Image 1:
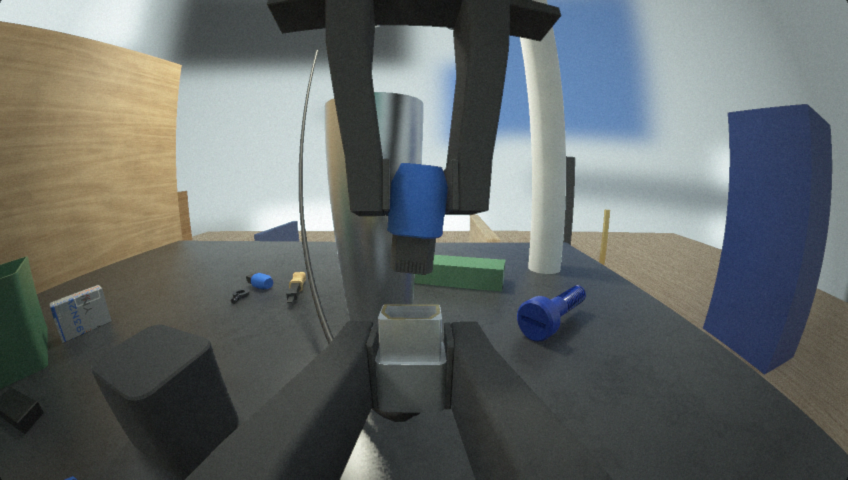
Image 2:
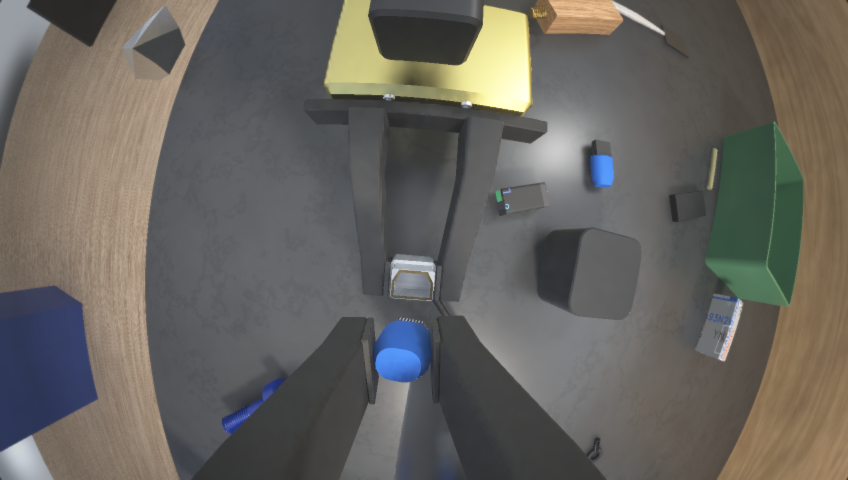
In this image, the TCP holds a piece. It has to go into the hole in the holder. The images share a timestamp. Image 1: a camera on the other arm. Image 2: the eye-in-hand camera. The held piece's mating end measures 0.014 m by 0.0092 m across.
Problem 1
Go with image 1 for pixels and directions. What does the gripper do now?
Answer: Tilt the piece's back end 6 degrees left and 5 degrees to the far side, pivoting on its tip. Roll it 3 degrees counterclockwise, as seen from its back end. Shift the piece 16 mm to the near side. Then guide it straight in.

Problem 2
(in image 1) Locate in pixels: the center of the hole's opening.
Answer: (410, 311)

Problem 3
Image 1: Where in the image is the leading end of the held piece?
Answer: (411, 269)

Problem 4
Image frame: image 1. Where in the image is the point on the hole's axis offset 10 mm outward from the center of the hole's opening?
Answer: (410, 277)

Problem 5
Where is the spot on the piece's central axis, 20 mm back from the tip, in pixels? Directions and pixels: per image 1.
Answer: (417, 208)

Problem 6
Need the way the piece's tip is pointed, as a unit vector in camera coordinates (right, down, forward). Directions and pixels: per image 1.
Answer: [-0.10, 0.98, 0.20]

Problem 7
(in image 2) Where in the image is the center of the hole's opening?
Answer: (412, 285)

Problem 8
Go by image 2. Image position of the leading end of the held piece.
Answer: (410, 330)

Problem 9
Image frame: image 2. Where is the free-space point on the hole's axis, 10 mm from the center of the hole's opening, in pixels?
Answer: (412, 291)

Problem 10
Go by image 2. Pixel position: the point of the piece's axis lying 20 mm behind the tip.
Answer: (404, 348)

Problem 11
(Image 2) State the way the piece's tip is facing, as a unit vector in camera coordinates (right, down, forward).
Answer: [0.06, -0.01, 1.00]

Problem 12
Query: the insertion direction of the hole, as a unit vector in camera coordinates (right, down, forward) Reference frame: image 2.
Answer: [-0.04, -0.09, 0.99]

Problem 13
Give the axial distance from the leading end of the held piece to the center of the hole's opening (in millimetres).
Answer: 9

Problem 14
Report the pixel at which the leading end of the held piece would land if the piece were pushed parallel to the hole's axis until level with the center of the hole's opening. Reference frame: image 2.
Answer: (410, 322)

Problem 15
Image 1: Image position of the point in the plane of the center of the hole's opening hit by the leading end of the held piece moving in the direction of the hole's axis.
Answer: (411, 294)

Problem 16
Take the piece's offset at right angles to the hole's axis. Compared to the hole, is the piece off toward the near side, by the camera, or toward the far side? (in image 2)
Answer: Toward the far side, 16 mm.

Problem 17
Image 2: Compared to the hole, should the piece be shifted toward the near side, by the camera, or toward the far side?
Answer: Toward the near side, 16 mm.
